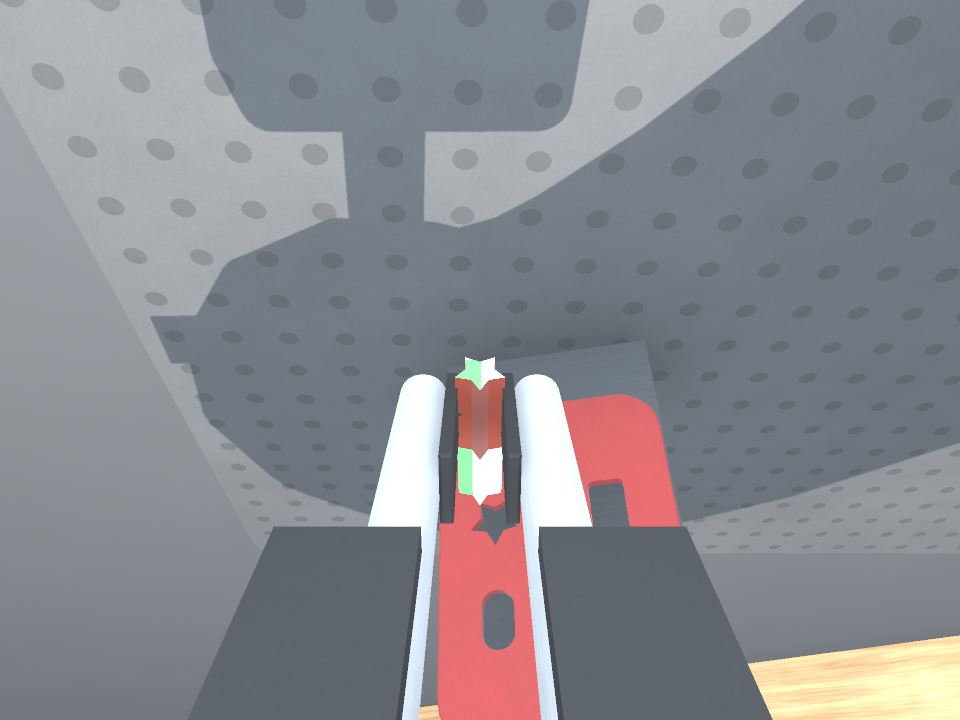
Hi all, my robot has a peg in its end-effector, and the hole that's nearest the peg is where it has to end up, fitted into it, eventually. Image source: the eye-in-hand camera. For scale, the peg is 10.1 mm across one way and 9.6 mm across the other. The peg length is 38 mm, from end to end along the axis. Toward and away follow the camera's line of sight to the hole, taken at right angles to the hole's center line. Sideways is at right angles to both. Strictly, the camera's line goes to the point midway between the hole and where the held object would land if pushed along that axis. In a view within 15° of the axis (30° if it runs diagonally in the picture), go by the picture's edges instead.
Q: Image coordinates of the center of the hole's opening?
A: (494, 519)
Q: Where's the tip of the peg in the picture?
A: (479, 487)
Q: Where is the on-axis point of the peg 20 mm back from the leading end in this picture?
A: (479, 432)
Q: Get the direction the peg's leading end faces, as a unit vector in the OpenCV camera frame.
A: [0.00, 0.73, 0.68]
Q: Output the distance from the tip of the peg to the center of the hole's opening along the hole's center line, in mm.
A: 17.7
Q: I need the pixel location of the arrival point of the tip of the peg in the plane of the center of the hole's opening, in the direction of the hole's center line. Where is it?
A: (494, 516)
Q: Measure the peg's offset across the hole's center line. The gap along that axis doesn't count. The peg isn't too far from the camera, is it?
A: Yes, it is.
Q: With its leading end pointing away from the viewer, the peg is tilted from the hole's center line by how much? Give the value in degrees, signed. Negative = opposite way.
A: -5
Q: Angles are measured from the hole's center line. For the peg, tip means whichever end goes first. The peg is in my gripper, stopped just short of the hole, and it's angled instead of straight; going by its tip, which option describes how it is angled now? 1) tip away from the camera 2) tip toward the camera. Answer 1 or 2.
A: 2
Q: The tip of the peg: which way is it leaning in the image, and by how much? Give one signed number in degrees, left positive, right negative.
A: 16°
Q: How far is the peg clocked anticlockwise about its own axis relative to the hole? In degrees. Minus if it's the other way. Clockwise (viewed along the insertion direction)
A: 0
